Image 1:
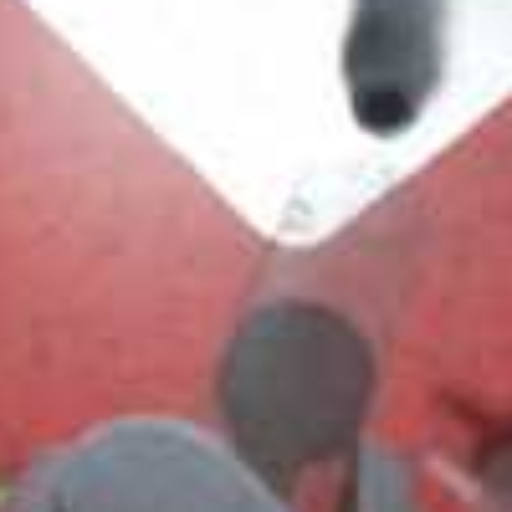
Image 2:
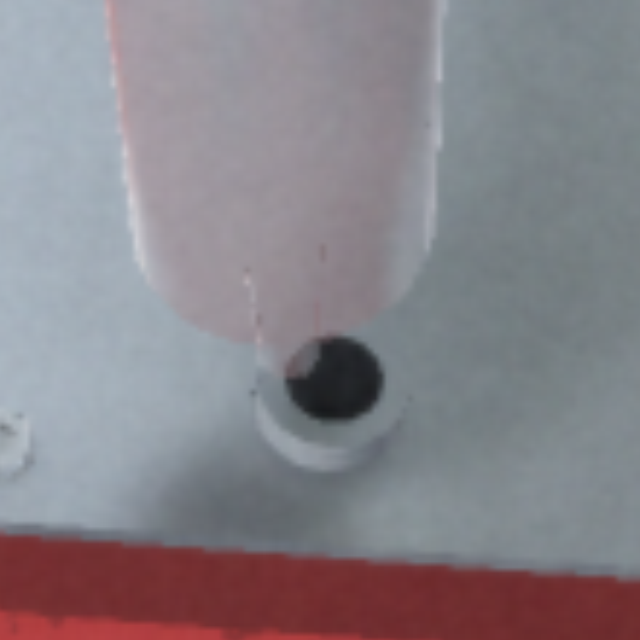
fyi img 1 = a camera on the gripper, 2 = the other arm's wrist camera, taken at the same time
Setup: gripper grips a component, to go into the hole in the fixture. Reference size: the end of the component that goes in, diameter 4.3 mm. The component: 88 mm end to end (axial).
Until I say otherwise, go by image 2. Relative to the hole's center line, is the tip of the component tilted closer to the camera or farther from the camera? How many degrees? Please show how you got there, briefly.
If it were straight, the component would be seen about 30° from end-on
It's seen about 36° from end-on
Its rear end leans 36 - 30 = 6° farther from the camera, so its tip points closer to the camera
Answer: 6° closer

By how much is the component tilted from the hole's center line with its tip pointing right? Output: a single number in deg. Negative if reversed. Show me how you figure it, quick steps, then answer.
Tip at (288, 354)
20 mm back along its center line: (279, 127)
If it were straight, that would be at (319, 160)
The difference has a component of 46.4 px left
At about 19.25 px/mm, that's 46.4 / 19.25 = 2.4 mm
Its rear end leans asin(2.4 / 20) = 7° that way, so its tip points right
Answer: 7

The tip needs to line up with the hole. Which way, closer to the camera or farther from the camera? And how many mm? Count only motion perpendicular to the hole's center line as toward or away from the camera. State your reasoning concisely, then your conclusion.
Image 2: tip at (288, 354), hole at (334, 378)
Image 1: tip at (376, 160), hole at (385, 109)
Let g be the gap along the axis, d the offset away from image 2's camera, and s the offset to the right in image 2
s ≈ -3.0 mm
In image 2 it looks 0.9 mm out along the axis: 0.49 g + 0.87 d + 0.02 s = 0.9
In image 1 it looks 6.3 mm out along the axis: 0.45 g - 0.71 d - 0.55 s = 6.3
Solving: g = 6.4 mm, d = -2.5 mm
Answer: 2.5 mm farther
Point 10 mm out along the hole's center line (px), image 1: (384, 146)
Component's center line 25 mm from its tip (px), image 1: (337, 267)
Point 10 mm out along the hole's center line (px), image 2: (351, 294)
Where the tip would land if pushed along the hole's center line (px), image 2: (279, 406)
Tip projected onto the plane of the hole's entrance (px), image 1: (378, 136)
